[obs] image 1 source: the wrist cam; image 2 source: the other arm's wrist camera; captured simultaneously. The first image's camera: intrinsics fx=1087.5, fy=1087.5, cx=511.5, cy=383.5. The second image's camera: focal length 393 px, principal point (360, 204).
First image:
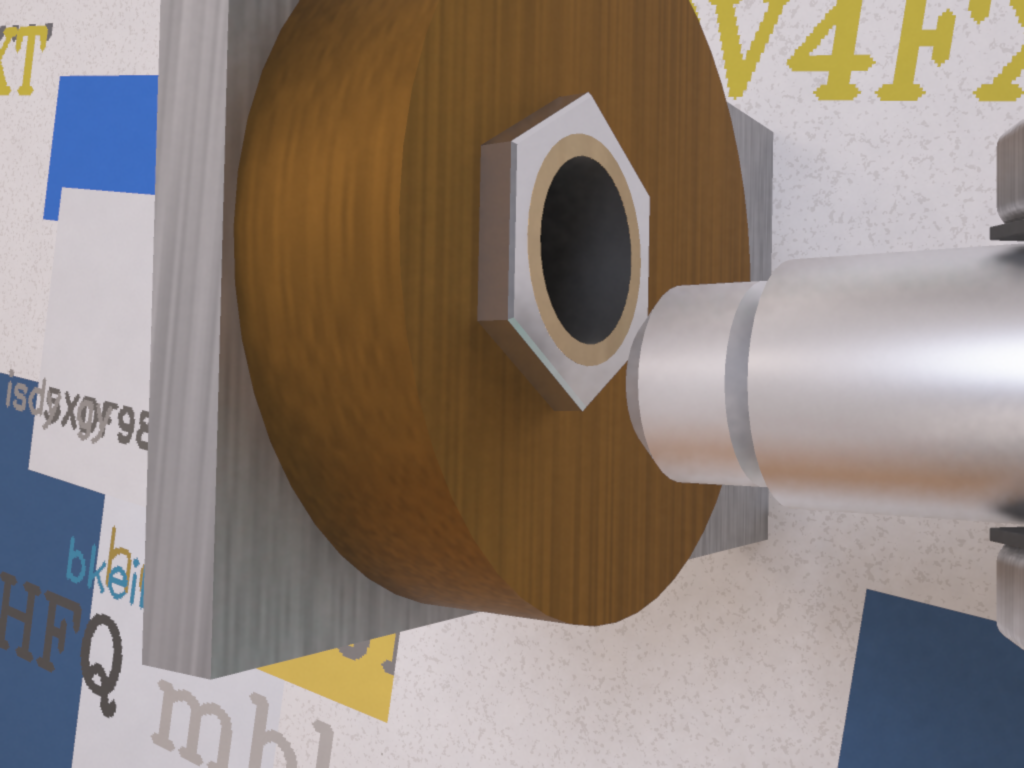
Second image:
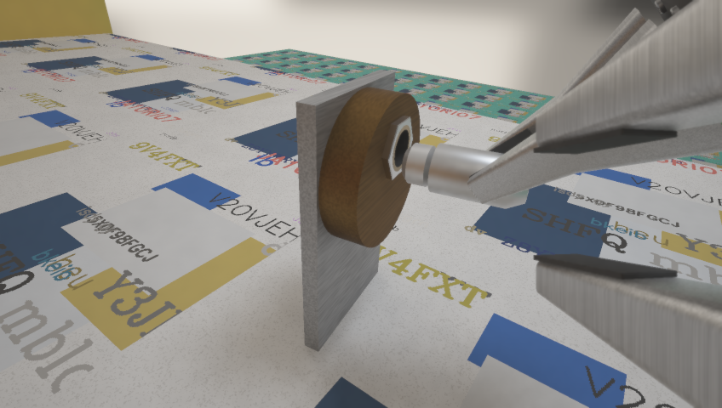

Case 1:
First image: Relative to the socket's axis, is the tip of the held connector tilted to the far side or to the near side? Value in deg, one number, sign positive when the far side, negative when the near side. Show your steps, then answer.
If it were straight, the held connector would be seen about 65° from end-on
It's seen about 62° from end-on
Its back end leans 65 - 62 = 3° to the near side, so its tip points to the far side
=> 3
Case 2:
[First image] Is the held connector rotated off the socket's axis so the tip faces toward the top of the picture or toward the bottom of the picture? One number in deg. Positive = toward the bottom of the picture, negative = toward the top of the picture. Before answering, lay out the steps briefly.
Tip at (659, 384)
30 mm back along its center line: (986, 384)
If it were straight, that would be at (989, 384)
The difference has a component of 1.8 px toward the top of the picture
At about 12.09 px/mm, that's 1.8 / 12.09 = 0.1 mm
Its back end leans asin(0.1 / 30) = 0° that way
=> 0
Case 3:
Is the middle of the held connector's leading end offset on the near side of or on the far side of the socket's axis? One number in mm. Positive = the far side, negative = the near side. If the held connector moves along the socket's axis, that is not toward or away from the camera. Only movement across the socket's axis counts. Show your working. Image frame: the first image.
The first image: tip at (659, 384), socket at (588, 250)
The second image: tip at (406, 162), socket at (401, 148)
Let g be the gap along the axis, d the offset away from the first image's camera, and s the offset downward in the first image
s ≈ 13.5 mm
In the first image it looks 6.0 mm out along the axis: 0.88 g + 0.48 d - 0.03 s = 6.0
In the second image it looks 5.5 mm across the axis (down is positive): 0.88 d + 0.48 s = 5.5
Solving: g = 7.9 mm, d = -1.1 mm
=> -1.1
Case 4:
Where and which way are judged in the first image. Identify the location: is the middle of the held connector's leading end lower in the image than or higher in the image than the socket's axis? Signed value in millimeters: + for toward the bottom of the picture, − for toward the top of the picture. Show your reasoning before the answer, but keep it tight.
Tip at (659, 384), socket at (588, 250)
Gap along the axis ≈ 8.0 mm
Pushed straight in, it lands at (588, 383)
Its miss has a component of 132.8 px toward the bottom of the picture
Scale that way ≈ 9.82 px/mm
Offset = 132.8 / 9.82 = 13.5 mm
=> 13.5
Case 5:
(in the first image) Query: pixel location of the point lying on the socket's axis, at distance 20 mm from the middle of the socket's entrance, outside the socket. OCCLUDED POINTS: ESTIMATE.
(779, 236)
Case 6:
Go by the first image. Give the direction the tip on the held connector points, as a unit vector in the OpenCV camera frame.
[-0.82, 0.00, 0.58]
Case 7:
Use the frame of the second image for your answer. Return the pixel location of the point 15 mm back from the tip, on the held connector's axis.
(438, 168)
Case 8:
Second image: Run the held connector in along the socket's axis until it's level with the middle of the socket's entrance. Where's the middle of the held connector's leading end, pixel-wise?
(391, 158)
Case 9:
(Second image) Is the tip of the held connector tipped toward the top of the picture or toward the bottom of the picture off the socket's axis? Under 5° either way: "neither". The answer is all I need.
neither
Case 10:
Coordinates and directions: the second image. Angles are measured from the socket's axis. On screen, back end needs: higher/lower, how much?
Lower, 2°
